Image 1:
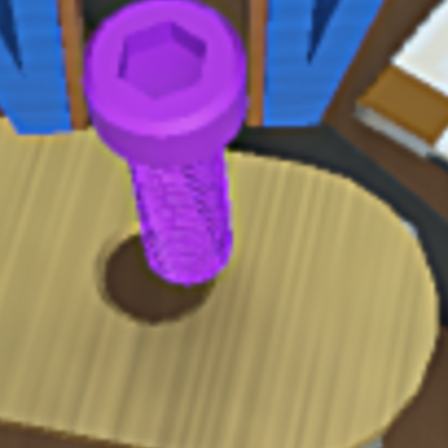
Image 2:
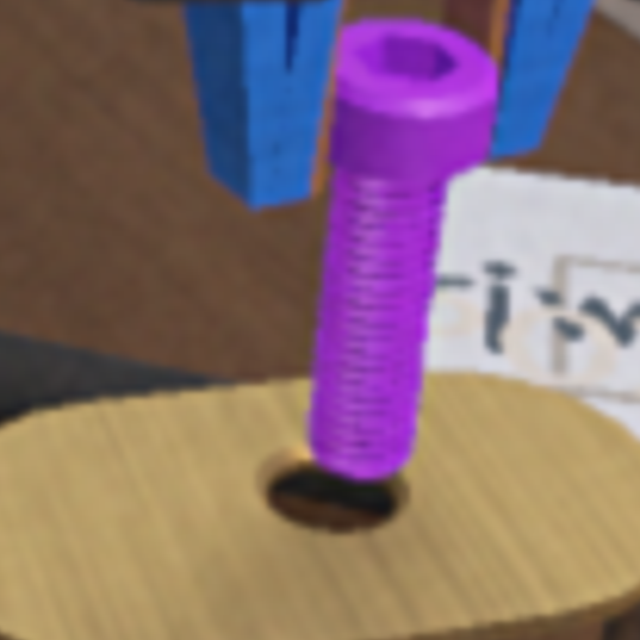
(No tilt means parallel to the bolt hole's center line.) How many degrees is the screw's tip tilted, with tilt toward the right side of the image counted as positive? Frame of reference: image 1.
3°
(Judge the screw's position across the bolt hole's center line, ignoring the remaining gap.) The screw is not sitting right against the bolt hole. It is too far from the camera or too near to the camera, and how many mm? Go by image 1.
Too far from the camera, by 1.4 mm.
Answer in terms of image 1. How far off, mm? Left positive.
-3.2 mm
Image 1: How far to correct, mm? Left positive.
3.2 mm
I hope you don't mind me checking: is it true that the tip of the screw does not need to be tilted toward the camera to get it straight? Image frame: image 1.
No
